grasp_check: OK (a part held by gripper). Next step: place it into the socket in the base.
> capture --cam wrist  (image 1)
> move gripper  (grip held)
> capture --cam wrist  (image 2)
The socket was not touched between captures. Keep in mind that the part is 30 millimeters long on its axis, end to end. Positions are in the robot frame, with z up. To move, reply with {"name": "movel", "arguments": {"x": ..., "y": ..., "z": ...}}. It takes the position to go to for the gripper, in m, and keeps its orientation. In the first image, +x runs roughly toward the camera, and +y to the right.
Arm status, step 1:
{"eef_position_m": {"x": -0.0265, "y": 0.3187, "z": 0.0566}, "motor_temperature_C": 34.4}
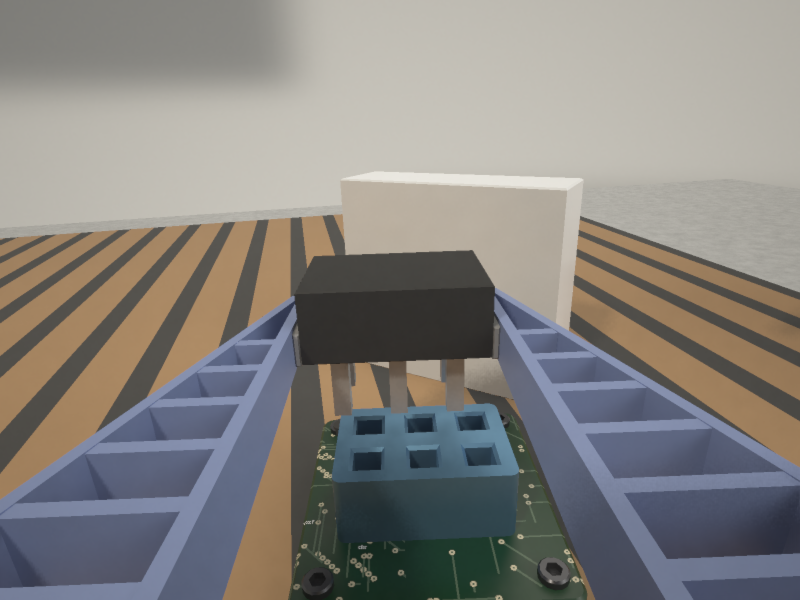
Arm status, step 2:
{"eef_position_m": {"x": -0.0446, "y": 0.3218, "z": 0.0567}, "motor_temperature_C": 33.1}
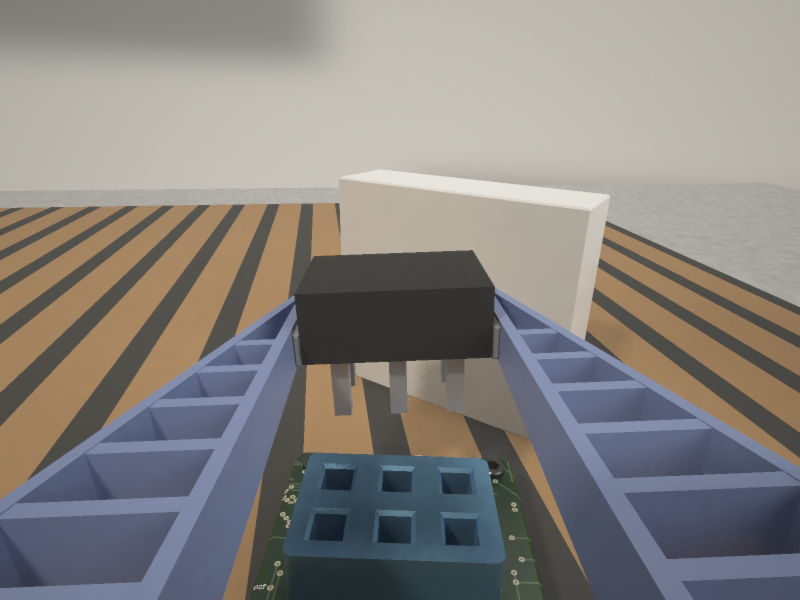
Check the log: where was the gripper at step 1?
{"x": -0.0265, "y": 0.3187, "z": 0.0566}
